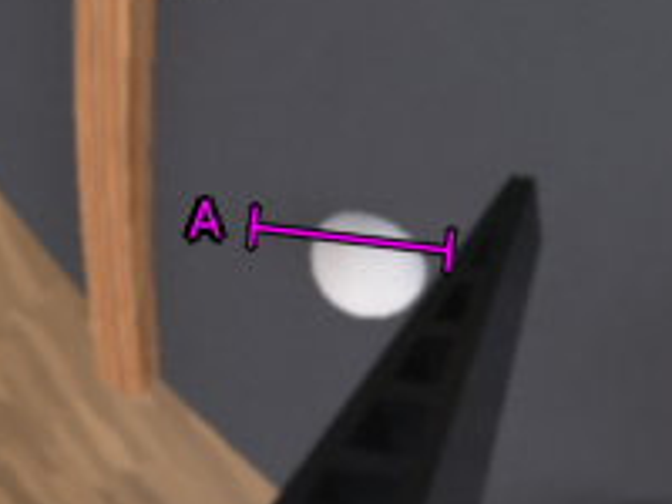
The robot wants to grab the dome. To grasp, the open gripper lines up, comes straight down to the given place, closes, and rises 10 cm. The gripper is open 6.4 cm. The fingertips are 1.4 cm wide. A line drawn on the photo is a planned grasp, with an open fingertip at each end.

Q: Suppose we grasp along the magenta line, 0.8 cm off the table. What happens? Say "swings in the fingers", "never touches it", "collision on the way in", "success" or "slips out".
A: slips out
